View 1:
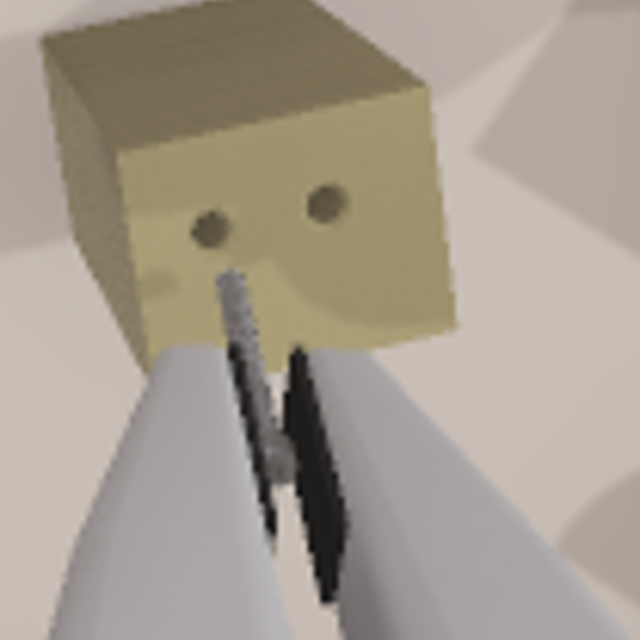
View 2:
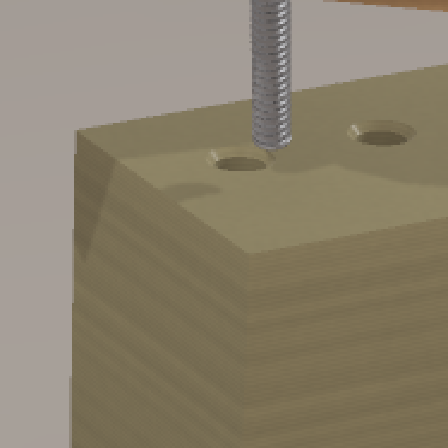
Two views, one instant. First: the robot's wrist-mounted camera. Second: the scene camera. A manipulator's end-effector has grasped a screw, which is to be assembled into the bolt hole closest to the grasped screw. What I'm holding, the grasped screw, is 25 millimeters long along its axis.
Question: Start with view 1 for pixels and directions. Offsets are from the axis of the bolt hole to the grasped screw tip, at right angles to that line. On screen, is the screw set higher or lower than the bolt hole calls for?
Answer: lower

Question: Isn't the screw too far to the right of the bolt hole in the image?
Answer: Yes

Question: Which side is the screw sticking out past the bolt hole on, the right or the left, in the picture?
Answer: right

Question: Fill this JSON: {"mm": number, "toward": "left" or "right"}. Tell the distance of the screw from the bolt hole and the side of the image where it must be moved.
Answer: {"mm": 1.1, "toward": "left"}

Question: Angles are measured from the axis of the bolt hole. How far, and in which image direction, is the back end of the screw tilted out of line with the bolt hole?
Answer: 8° to the left

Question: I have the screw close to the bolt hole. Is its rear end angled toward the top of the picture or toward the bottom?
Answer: Bottom
